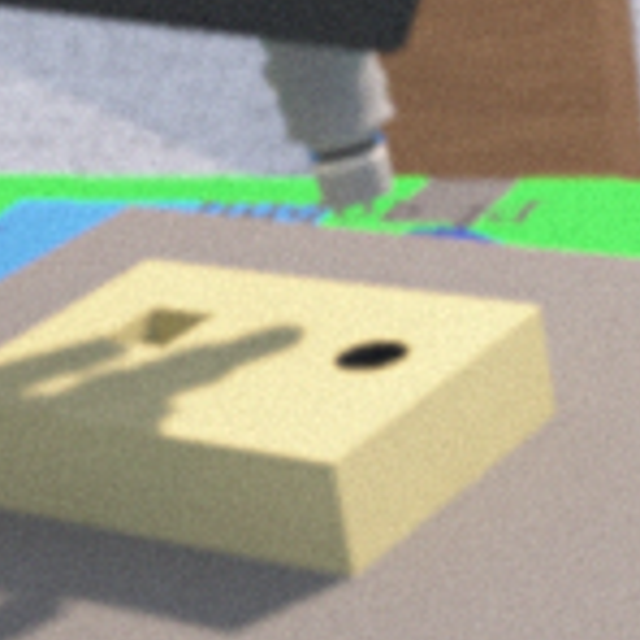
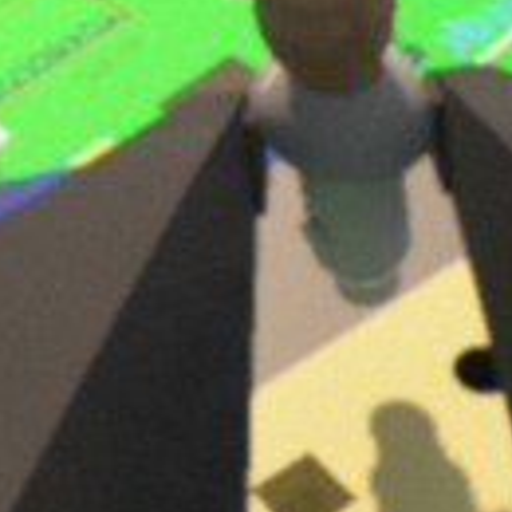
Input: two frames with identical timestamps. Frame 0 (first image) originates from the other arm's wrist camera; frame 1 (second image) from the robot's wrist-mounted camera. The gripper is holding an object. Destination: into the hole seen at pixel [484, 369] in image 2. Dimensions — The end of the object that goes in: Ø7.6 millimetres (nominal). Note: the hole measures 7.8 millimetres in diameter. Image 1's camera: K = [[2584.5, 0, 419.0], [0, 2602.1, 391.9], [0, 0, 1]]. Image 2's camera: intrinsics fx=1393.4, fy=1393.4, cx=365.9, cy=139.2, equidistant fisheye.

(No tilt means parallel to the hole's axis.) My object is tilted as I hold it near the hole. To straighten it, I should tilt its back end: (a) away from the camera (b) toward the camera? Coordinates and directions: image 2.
a
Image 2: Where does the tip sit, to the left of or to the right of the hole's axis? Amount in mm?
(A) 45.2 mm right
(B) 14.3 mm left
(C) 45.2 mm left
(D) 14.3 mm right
B
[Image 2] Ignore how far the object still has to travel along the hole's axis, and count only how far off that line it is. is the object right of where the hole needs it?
no
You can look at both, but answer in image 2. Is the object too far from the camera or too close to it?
Too far from the camera, by 2.6 mm.
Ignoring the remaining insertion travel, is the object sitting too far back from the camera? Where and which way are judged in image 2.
Yes.
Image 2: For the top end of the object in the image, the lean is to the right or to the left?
left
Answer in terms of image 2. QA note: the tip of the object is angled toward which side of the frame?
Right
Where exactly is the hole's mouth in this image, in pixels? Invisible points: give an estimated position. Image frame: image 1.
x=371, y=355
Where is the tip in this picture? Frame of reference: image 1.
x=358, y=198
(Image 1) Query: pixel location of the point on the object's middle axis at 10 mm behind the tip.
x=333, y=102
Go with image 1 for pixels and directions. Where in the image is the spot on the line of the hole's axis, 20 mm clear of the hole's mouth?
x=338, y=162
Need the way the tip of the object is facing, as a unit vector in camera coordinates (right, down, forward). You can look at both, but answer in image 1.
[0.24, 0.92, 0.31]
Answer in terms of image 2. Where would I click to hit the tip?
x=368, y=282
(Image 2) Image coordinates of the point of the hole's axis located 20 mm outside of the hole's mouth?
x=499, y=256
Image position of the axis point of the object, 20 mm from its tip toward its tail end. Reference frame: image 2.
x=349, y=164
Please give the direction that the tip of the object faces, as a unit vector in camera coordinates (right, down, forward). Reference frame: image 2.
[0.10, 0.69, 0.72]
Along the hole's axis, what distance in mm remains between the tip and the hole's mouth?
11.0 mm
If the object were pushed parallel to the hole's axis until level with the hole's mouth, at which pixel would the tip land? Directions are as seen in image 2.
x=366, y=343
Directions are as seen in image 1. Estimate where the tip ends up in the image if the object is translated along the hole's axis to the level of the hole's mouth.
x=375, y=299
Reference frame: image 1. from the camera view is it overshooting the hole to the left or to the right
to the right
